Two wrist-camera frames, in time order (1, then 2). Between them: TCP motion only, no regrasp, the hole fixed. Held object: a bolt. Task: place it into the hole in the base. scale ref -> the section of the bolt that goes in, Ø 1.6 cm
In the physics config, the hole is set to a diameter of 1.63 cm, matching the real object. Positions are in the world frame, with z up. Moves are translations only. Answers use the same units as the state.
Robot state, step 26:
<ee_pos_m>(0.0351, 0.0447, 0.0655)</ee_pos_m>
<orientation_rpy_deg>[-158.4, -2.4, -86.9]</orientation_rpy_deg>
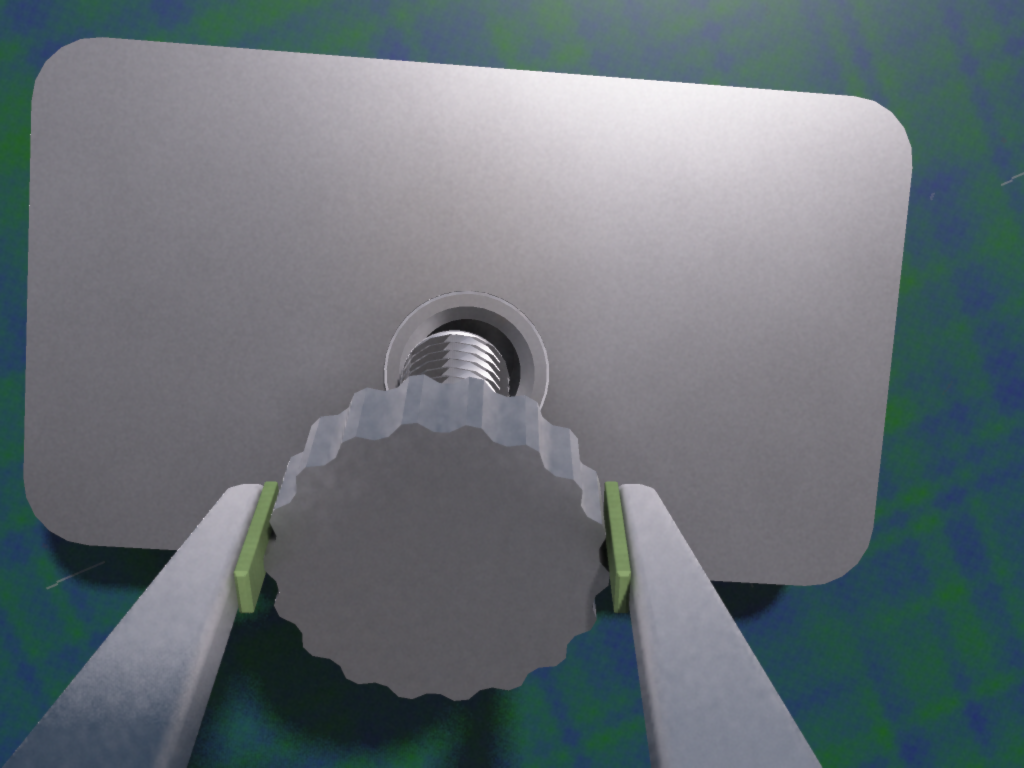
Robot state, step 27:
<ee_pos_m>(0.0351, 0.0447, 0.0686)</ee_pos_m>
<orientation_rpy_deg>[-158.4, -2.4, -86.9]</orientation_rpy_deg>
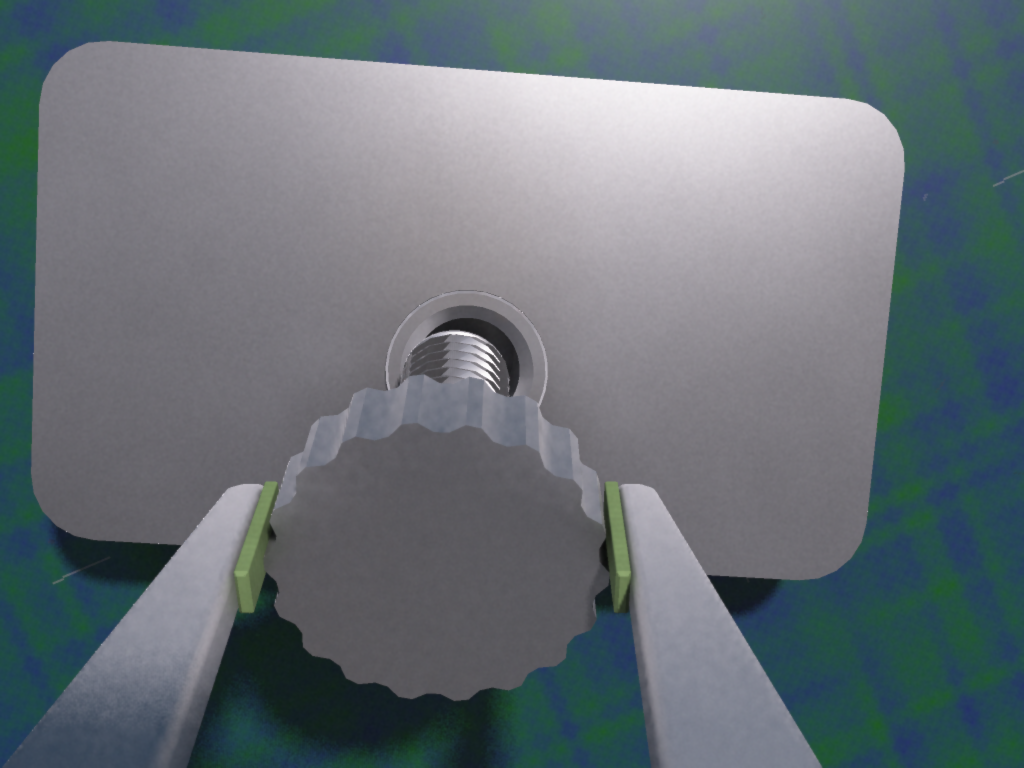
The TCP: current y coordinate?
0.0447

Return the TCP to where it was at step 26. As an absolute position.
(0.0351, 0.0447, 0.0655)
